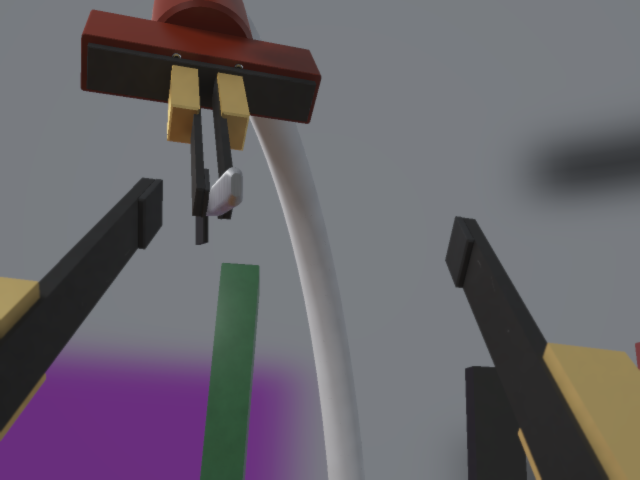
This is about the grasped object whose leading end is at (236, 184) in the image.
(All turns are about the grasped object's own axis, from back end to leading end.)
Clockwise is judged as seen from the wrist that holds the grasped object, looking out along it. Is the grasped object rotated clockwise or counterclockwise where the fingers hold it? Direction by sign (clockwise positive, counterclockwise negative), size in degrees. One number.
+5
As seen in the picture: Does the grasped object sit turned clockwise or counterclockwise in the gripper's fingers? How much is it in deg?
Counterclockwise, 5°
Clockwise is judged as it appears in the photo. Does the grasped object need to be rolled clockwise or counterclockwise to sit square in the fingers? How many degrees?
Clockwise, 5°
